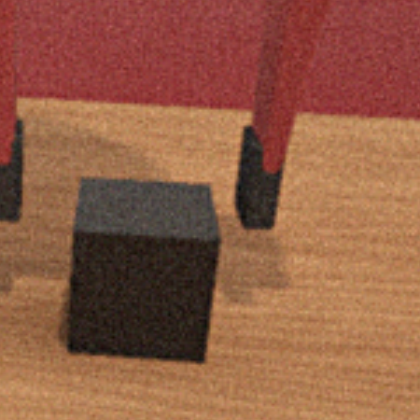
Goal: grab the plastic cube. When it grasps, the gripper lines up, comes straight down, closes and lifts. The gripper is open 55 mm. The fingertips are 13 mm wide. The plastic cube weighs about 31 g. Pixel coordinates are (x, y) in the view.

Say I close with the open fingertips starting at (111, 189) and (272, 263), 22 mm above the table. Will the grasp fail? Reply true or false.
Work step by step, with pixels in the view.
Way in: clear.
The fingers overlap it by 11 mm from their tips.
They meet a corner or a slope.
That's too steep for friction to hold.
Answer: true
